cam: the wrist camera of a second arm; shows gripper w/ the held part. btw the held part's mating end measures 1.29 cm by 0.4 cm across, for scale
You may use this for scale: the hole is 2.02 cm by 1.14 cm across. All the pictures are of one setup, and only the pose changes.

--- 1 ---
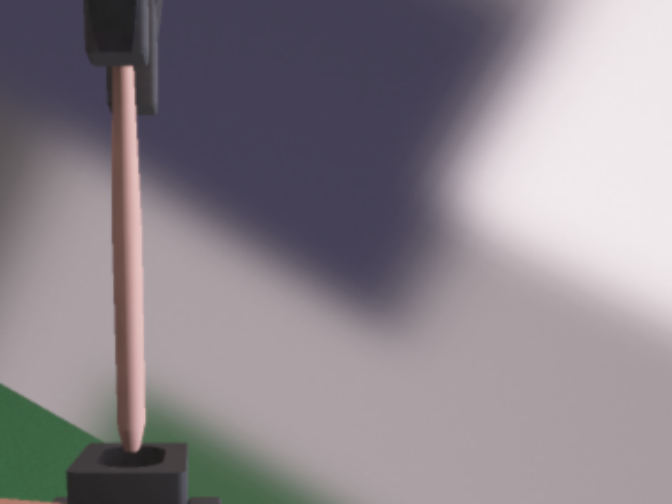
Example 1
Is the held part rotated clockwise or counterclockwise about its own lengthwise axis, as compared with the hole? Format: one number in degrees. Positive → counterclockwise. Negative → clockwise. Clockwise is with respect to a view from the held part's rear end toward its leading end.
0

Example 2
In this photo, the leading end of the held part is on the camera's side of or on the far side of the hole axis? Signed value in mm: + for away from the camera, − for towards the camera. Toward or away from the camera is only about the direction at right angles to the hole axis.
0

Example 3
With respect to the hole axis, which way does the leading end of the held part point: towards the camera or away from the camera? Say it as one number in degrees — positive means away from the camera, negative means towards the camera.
0

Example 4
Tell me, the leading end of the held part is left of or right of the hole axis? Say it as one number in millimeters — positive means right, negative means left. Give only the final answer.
0

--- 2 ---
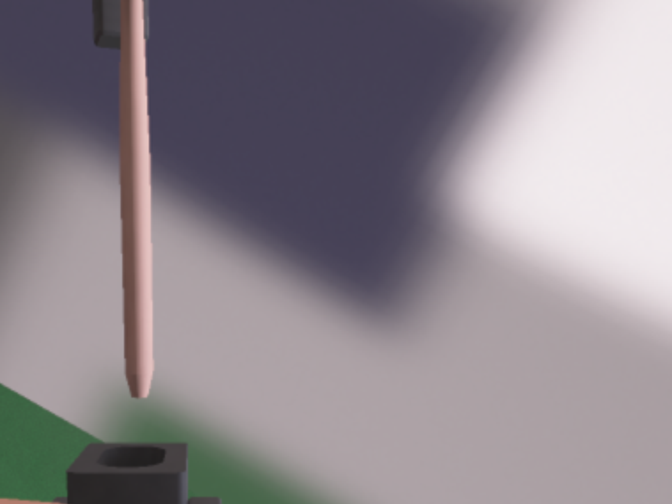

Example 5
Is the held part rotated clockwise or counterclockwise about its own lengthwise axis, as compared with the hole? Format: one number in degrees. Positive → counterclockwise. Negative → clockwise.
0

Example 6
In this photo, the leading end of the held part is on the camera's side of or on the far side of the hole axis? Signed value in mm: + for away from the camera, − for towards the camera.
-2

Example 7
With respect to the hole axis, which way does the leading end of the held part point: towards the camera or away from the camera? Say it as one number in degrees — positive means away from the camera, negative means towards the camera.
0

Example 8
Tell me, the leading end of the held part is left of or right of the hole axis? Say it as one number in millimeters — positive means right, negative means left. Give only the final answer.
2

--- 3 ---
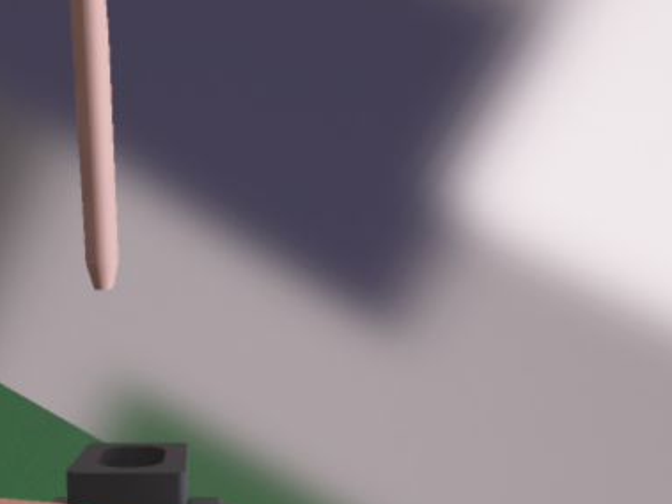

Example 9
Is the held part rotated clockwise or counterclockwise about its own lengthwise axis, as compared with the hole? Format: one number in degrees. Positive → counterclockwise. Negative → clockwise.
-1

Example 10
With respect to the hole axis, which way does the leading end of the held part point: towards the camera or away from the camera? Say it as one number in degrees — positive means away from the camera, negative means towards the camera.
6

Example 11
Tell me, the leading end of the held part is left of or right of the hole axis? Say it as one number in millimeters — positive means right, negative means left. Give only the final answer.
-4

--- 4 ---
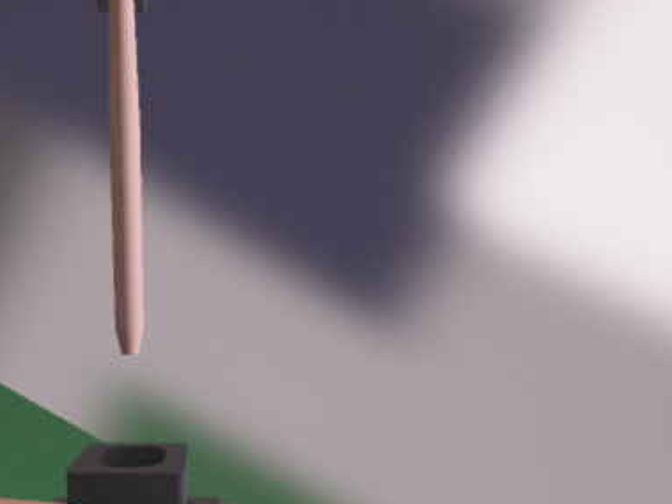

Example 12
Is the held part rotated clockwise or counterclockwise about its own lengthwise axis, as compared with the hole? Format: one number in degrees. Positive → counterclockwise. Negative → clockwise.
0

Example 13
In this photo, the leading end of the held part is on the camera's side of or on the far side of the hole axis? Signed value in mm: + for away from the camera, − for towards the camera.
2

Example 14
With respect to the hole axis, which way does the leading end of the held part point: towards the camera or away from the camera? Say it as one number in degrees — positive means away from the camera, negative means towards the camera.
0

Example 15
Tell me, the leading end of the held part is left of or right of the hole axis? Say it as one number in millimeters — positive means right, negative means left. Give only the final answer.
0

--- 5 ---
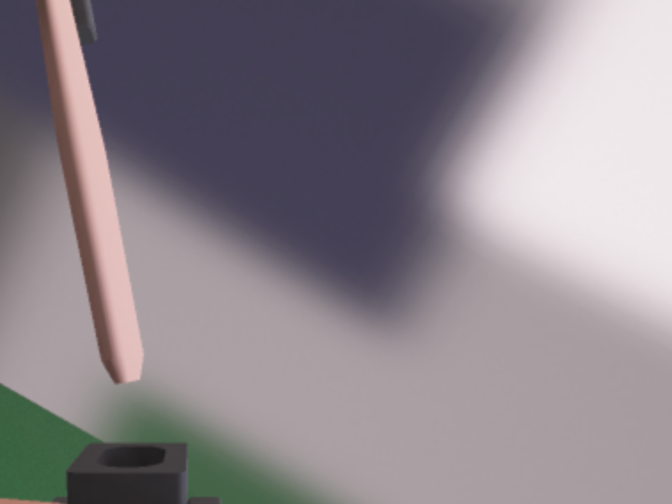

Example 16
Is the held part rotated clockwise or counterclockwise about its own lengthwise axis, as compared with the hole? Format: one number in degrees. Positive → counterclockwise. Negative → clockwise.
-14

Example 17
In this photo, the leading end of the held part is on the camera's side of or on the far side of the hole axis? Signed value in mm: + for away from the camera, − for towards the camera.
-3

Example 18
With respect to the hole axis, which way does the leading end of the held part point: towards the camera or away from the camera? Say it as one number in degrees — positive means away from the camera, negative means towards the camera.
-4

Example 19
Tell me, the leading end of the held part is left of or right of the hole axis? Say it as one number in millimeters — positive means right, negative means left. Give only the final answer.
-1

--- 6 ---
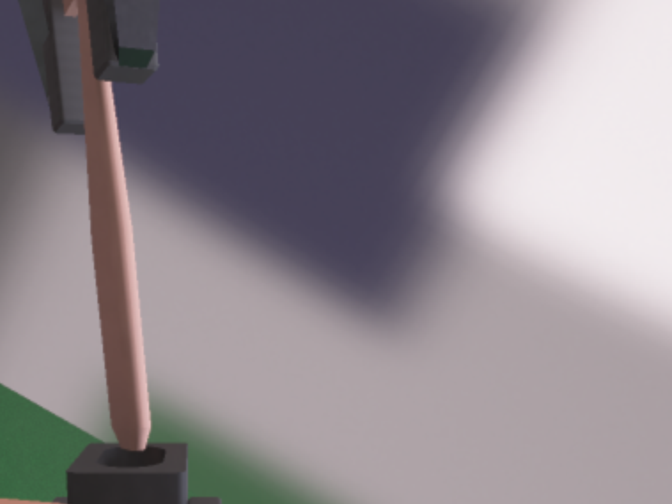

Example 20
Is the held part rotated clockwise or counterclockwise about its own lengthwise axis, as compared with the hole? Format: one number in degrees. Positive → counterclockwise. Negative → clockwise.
25

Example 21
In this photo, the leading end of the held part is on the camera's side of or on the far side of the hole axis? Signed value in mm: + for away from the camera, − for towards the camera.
3

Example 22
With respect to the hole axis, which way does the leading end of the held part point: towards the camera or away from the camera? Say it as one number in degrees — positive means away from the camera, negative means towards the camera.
-3

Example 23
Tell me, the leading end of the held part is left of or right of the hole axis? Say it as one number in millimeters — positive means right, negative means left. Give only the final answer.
0

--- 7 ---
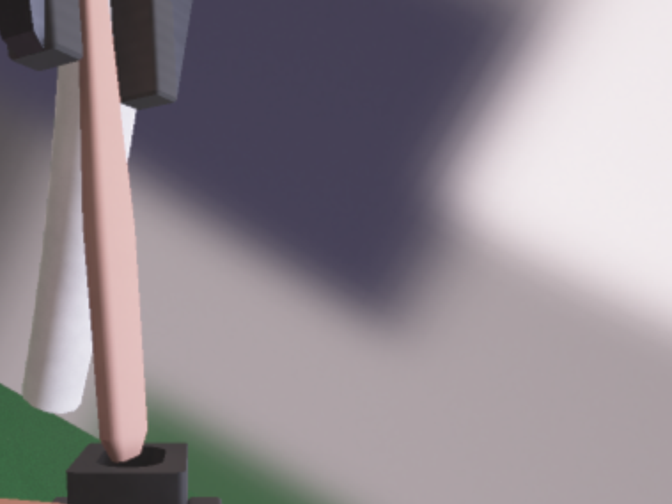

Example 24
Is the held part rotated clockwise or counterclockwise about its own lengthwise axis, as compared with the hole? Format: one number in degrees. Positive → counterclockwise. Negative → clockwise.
-21

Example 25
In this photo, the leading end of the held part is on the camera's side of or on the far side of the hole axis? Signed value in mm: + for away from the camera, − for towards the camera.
-5

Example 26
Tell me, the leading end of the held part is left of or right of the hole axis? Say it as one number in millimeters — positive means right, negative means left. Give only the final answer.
-1

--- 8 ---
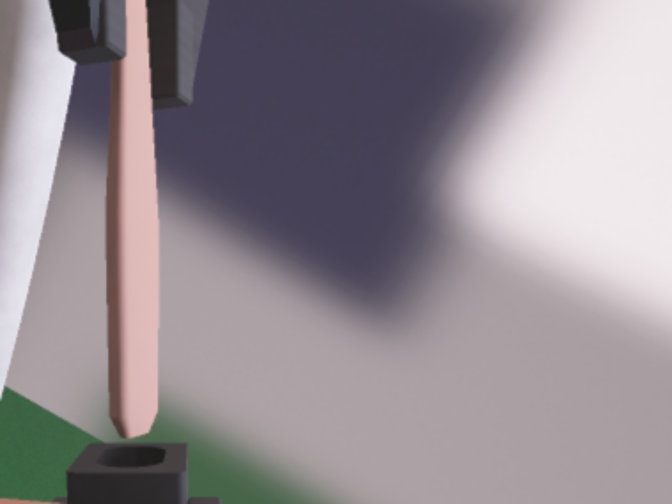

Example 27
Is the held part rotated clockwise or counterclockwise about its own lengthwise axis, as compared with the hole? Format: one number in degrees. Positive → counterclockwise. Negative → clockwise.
-28

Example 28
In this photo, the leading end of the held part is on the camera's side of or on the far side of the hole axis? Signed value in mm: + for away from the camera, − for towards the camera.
5

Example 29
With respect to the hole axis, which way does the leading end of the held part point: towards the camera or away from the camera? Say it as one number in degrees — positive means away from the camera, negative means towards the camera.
2

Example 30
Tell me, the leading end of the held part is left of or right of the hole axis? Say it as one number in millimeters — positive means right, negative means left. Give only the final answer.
0
